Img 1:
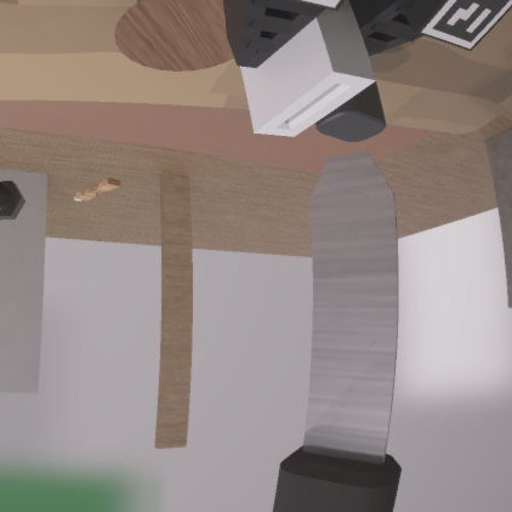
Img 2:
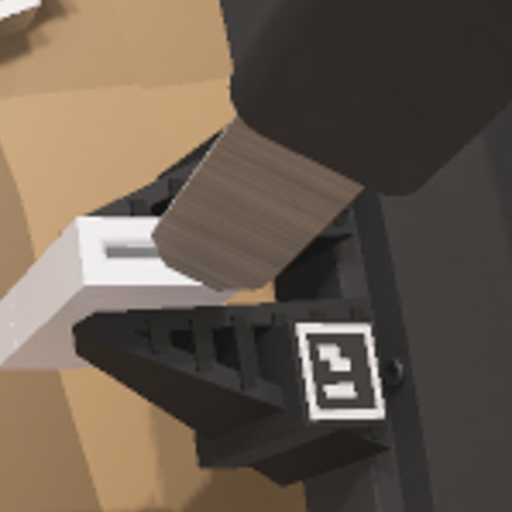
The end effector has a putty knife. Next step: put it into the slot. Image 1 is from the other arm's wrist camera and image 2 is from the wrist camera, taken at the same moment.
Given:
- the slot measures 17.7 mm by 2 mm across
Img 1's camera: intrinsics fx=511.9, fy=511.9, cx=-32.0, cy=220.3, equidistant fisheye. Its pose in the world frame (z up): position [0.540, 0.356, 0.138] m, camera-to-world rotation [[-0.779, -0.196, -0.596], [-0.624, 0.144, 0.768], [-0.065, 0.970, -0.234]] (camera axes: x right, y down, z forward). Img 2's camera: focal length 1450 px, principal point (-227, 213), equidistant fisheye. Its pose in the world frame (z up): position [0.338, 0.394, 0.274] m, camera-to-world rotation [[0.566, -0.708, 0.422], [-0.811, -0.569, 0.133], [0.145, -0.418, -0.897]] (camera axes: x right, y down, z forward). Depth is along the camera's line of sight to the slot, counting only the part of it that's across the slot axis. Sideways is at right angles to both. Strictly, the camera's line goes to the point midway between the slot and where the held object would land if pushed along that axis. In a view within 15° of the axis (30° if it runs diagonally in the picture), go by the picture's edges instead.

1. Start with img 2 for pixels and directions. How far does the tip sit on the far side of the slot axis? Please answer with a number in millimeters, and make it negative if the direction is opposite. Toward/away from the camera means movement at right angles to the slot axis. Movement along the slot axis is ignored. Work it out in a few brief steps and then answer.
Img 2: tip at (191, 277), slot at (164, 251)
Img 1: tip at (346, 154), slot at (311, 108)
Let g be the gap along the axis, d the offset away from img 2's camera, and s the offset downward in img 2
s ≈ 5.4 mm
In img 2 it looks 0.5 mm out along the axis: 0.51 g + 0.86 d - 0.02 s = 0.5
In img 1 it looks 9.2 mm out along the axis: 0.93 g - 0.37 d + 0.04 s = 9.2
Solving: g = 8.0 mm, d = -4.1 mm
=> -4.1
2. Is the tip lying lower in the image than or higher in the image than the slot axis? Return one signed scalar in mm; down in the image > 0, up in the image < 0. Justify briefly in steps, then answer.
Tip at (191, 277), slot at (164, 251)
Gap along the axis ≈ 8.1 mm
Pushed straight in, it lands at (169, 295)
Its miss has a component of 37.1 px down in the image
Scale that way ≈ 6.91 px/mm
Offset = 37.1 / 6.91 = 5.4 mm
=> 5.4
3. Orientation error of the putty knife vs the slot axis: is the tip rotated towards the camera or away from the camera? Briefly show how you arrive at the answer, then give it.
If it were straight, the putty knife would be seen about 31° from end-on
It's seen about 25° from end-on
Its back end leans 31 - 25 = 6° towards the camera, so its tip points away from the camera
=> away
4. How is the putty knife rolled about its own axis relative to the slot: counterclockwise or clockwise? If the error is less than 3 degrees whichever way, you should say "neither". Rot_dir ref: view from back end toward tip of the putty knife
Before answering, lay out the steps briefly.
Across its tip, its midline runs from (165, 264) to (217, 289)
Matched to the slot, that would run from (163, 278) to (219, 276)
So it's rolled about 29° clockwise
=> clockwise
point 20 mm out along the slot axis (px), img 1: (331, 219)
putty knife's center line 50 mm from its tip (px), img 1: (345, 434)
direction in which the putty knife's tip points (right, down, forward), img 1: [0.00, -1.00, 0.10]
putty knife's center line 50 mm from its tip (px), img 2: (318, 130)
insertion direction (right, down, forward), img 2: [-0.14, 0.36, 0.92]
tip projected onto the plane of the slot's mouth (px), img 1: (337, 112)
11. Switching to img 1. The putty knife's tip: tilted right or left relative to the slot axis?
right
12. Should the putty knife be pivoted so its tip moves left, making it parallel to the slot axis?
yes
